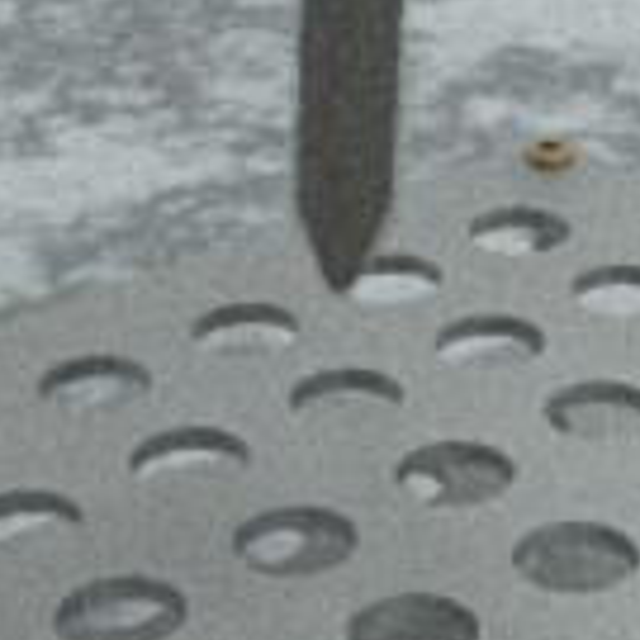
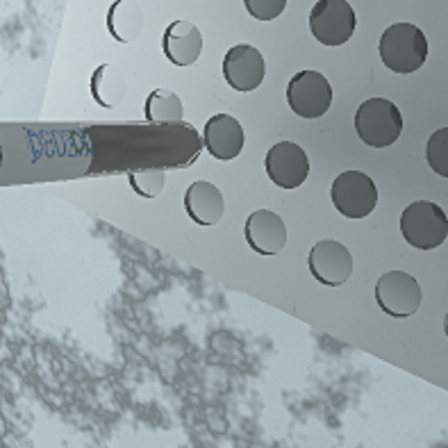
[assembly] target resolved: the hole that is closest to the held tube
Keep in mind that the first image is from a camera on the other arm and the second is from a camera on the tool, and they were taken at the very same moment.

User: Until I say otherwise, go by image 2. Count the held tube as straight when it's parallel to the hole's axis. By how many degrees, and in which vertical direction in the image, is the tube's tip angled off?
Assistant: 5.7° down
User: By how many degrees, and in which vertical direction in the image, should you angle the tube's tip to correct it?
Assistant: 5.7° up
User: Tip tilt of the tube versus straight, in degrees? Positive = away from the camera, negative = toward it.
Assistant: +3.3°
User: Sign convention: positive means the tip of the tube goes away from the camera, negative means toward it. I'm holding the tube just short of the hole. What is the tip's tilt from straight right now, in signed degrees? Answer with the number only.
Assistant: 3.3
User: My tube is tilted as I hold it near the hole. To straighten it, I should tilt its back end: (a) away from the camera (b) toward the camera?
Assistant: a
